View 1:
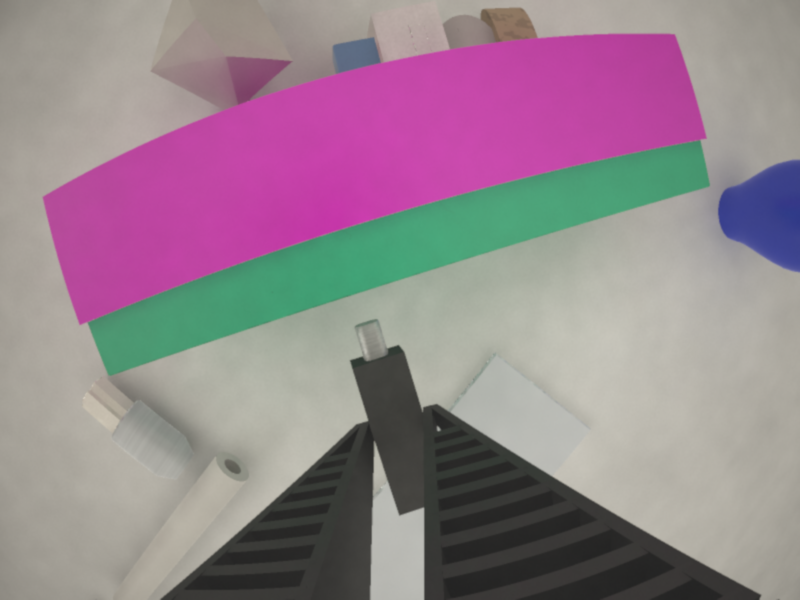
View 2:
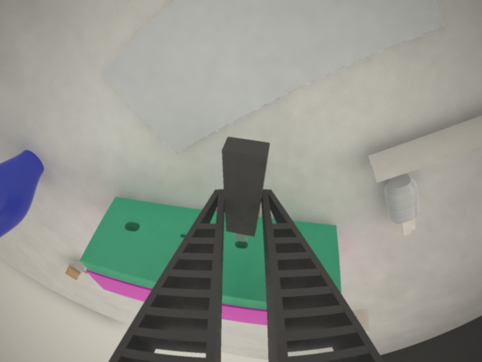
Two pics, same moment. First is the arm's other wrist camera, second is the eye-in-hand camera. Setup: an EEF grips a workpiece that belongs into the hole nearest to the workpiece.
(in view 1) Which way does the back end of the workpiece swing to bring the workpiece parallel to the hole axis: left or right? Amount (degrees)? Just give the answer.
1 degree right

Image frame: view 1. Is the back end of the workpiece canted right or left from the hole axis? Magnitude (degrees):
1 degree left

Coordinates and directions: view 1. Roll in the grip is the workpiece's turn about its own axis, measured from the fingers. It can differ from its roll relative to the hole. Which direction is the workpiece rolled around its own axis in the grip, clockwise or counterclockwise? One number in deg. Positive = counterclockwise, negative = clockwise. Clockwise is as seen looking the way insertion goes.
-12

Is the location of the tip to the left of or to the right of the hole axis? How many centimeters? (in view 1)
0.03 cm left

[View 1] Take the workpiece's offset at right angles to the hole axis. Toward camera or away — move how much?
3.7 mm away from the camera.

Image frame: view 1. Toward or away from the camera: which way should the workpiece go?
Away from the camera

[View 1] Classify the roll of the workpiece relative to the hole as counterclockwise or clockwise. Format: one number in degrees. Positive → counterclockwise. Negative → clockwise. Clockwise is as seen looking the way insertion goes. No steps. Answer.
-3

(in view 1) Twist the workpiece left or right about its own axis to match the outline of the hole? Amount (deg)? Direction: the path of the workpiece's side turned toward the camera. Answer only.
3 degrees left
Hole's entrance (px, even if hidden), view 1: x=352, y=275
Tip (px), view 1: x=366, y=323
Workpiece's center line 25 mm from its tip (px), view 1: x=393, y=411
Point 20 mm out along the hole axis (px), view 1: x=375, y=348
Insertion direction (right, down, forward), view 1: [-0.29, -0.94, -0.21]
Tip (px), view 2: x=241, y=238
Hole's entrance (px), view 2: x=241, y=244
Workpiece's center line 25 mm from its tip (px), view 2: x=243, y=205
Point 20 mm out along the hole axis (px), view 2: x=242, y=222
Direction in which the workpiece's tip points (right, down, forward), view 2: [-0.02, 0.71, 0.71]
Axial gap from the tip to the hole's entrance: 1.20 cm
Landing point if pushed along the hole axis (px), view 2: x=241, y=250
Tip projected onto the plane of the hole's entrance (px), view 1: x=351, y=277

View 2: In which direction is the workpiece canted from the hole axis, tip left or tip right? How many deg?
1 degree left
